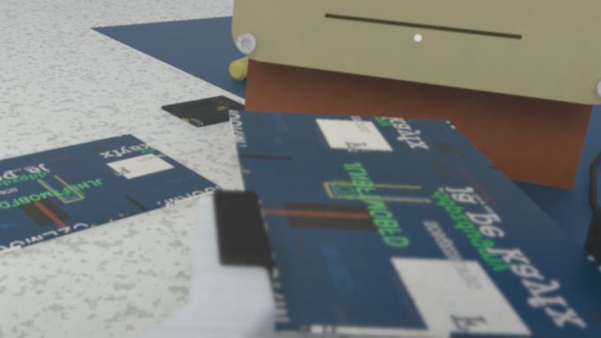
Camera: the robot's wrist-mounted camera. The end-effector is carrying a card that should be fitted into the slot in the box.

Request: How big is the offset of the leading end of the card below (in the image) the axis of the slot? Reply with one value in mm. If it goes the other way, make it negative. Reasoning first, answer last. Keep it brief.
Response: Tip at (338, 116), slot at (419, 26)
Gap along the axis ≈ 43.3 mm
Pushed straight in, it lands at (353, 73)
Its miss has a component of 51.3 px toward the bottom of the picture
Scale that way ≈ 3.34 px/mm
Offset = 51.3 / 3.34 = 15.4 mm
Answer: 15.4

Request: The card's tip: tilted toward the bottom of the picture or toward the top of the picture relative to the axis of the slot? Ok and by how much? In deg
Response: Up, 1°

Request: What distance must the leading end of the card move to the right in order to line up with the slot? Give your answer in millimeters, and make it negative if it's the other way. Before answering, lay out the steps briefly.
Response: Tip at (338, 116), slot at (419, 26)
Gap along the axis ≈ 43.3 mm
Pushed straight in, it lands at (353, 73)
Its miss has a component of 61.9 px to the left
Scale that way ≈ 3.52 px/mm
Offset = 61.9 / 3.52 = 17.6 mm
Answer: 17.6

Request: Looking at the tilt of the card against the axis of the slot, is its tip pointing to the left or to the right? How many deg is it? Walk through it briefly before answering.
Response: Tip at (338, 116)
50 mm back along its center line: (398, 210)
If it were straight, that would be at (309, 200)
The difference has a component of 88.4 px to the right
At about 5.72 px/mm, that's 88.4 / 5.72 = 15.5 mm
Its back end leans asin(15.5 / 50) = 18° that way, so its tip points to the left
Answer: Left, 18°

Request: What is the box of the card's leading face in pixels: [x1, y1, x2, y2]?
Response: [234, 110, 442, 123]

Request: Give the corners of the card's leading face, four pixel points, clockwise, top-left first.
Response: (234, 110), (442, 120), (441, 123), (234, 113)

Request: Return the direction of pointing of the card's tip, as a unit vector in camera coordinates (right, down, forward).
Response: [-0.02, -0.31, 0.95]
